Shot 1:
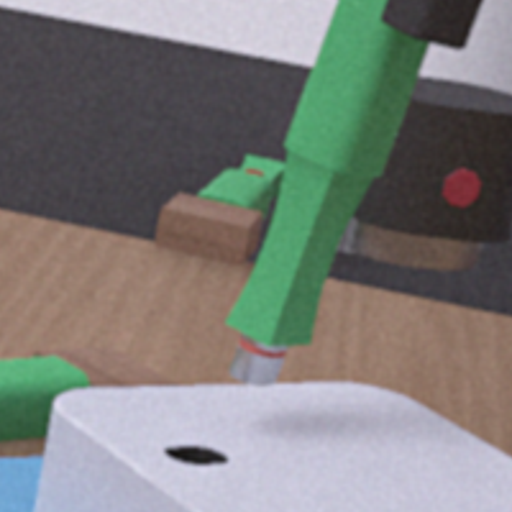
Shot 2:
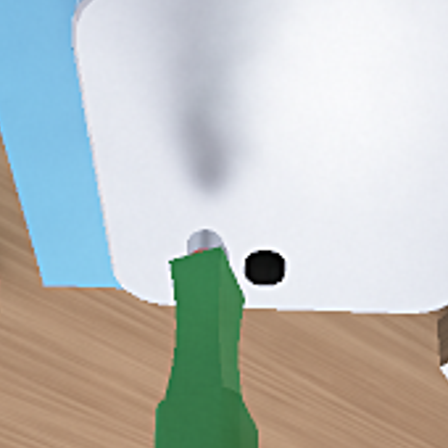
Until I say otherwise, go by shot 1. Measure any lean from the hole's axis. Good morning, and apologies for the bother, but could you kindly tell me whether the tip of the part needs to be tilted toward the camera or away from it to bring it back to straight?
Away
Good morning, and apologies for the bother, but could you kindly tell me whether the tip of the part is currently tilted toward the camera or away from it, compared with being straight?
Toward
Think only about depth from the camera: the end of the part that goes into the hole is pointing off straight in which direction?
Toward the camera
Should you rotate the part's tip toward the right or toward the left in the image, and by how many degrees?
Toward the right, 9°
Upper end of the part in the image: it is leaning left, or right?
right
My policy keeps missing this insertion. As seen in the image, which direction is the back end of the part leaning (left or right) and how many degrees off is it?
Right, 9 degrees
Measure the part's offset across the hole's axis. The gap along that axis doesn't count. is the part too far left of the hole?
no
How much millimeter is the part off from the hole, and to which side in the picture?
4 mm to the right
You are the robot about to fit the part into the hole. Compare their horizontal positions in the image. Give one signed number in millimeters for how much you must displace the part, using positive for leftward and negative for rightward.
+4 mm
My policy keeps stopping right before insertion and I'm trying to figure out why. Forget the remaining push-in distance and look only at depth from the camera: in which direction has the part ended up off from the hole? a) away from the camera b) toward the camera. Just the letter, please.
a
